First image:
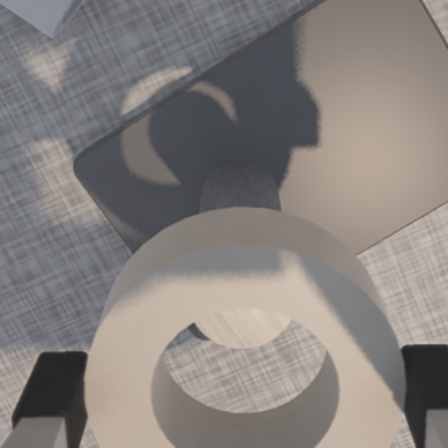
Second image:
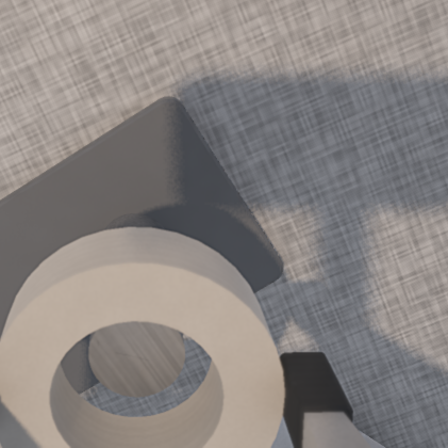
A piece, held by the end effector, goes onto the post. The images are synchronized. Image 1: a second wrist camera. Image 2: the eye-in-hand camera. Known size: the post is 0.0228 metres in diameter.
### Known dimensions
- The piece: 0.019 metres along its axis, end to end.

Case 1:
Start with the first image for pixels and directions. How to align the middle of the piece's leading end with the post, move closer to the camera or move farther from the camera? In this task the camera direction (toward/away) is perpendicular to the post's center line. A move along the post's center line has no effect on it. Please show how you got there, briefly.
The first image: leading end at [244, 340], post at [242, 301]
The second image: leading end at [135, 349], post at [136, 354]
Let g be the gap along the axis, d the offset away from the first image's camera, and s the offset to the right in the first image
s ≈ 0.3 mm
In the first image it looks 7.9 mm out along the axis: 0.46 g + 0.89 d = 7.9
In the second image it looks -1.1 mm out along the axis: 0.51 g - 0.86 d = -1.1
Solving: g = 6.8 mm, d = 5.3 mm
So: closer
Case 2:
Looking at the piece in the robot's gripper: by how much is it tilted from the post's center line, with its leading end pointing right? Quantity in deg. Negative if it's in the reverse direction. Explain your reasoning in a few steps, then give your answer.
Leading end at [244, 340]
10 mm back along its center line: [244, 366]
If it were straight, that would be at [244, 366]
The difference has a component of 0.1 px right
At about 5.15 px/mm, that's 0.1 / 5.15 = 0.0 mm
Its back end leans asin(0.0 / 10) = 0° that way
So: 0
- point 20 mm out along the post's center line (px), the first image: [242, 350]
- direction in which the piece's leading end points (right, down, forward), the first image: [-0.01, -0.27, 0.96]
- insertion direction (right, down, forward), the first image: [0.00, -0.26, 0.96]
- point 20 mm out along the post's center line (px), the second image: [138, 405]
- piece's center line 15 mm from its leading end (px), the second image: [136, 388]
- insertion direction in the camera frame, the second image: [0.00, -0.27, 0.96]
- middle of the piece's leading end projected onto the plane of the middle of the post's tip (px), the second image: [135, 334]
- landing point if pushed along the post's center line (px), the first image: [243, 323]
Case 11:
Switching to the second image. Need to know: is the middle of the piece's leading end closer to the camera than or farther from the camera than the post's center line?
closer
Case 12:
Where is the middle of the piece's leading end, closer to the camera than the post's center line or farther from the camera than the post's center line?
closer
